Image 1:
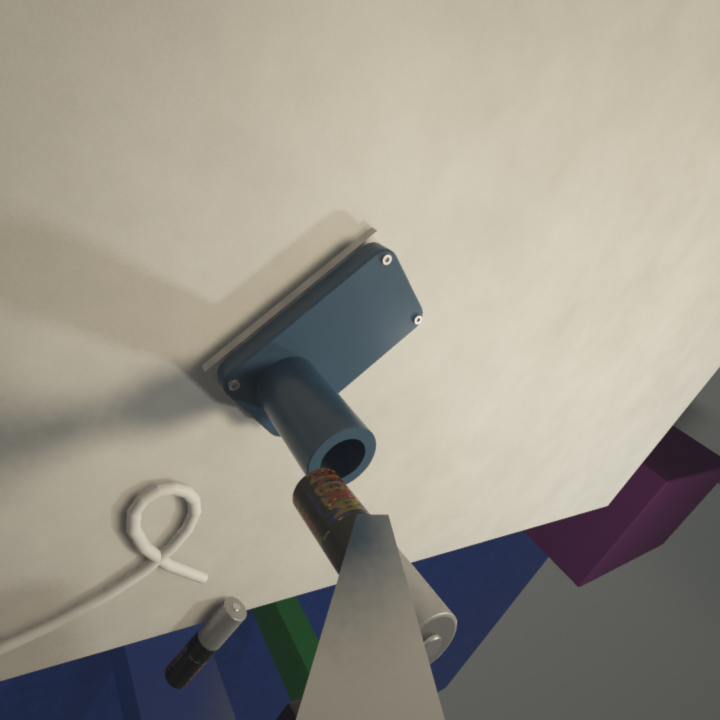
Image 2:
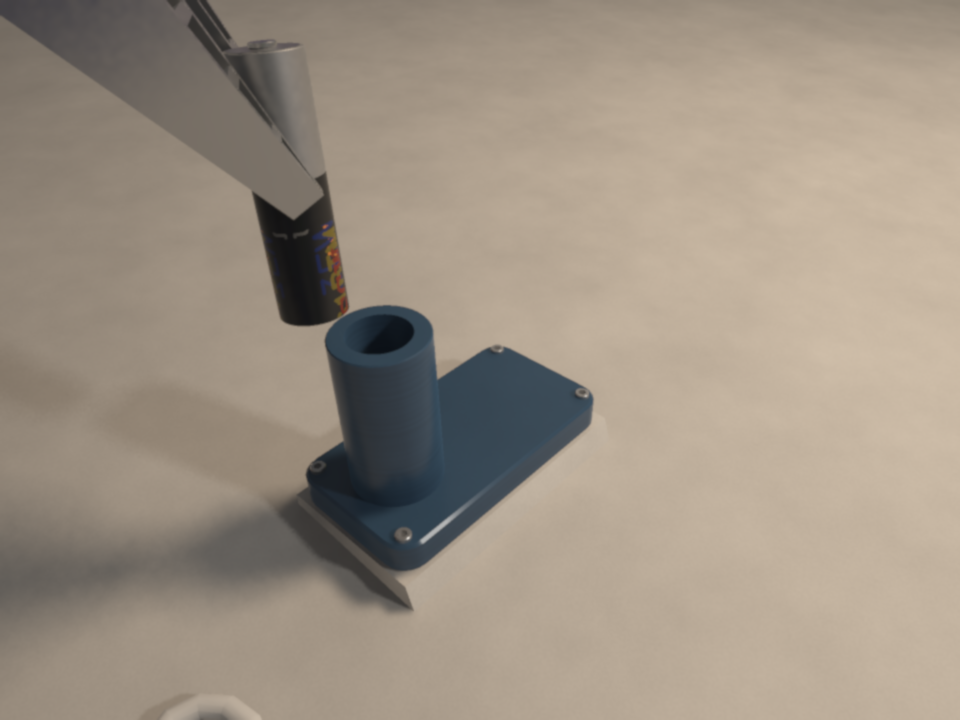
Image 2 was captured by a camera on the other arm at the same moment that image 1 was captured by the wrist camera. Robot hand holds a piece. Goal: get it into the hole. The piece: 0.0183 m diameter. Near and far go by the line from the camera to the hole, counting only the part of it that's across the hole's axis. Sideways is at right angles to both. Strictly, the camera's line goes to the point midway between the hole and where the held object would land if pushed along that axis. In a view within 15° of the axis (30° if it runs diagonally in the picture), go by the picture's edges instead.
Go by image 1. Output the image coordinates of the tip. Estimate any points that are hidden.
x=316, y=490

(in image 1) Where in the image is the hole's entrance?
x=343, y=459

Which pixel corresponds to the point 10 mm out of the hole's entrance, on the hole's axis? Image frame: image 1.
x=356, y=477

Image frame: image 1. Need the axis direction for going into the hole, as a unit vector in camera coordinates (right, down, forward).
[-0.50, -0.49, 0.72]

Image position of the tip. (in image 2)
x=314, y=312

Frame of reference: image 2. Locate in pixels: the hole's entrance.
x=379, y=333

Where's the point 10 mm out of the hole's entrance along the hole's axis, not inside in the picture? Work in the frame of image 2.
x=374, y=303

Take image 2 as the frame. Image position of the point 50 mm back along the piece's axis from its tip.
x=276, y=117

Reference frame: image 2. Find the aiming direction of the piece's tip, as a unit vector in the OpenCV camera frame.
[0.07, 0.87, 0.49]

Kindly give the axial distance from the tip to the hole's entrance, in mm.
9.7 mm

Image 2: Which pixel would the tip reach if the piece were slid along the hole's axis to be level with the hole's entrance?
x=320, y=341

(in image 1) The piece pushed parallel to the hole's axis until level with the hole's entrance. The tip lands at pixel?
x=304, y=472

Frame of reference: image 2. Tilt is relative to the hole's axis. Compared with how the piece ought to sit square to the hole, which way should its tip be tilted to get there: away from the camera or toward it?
Away from the camera

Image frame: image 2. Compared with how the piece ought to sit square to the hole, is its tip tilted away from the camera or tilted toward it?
Toward it

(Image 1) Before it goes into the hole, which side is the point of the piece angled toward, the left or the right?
It's angled toward the left.

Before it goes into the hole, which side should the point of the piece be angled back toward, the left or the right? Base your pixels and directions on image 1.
It should be angled back toward the right.
